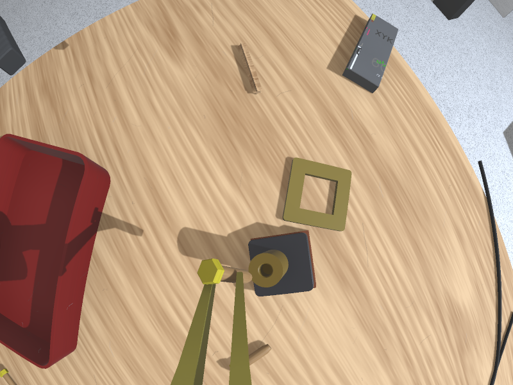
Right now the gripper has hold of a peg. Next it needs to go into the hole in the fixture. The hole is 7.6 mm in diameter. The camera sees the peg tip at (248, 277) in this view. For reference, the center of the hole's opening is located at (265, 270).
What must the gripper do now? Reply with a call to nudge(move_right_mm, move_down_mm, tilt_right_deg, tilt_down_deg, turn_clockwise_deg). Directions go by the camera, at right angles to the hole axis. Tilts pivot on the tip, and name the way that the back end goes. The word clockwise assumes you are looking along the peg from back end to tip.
nudge(5.1, -1.0, 16, 12, 0)

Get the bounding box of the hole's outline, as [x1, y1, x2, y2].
[258, 263, 272, 276]

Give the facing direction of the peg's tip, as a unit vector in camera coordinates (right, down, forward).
[0.48, 0.33, 0.82]

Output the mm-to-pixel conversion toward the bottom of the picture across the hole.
1.7

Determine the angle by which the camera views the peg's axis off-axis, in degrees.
30.4

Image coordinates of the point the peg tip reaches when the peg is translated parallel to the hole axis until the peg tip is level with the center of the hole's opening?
(256, 271)

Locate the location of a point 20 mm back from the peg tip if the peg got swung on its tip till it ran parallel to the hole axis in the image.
(236, 284)
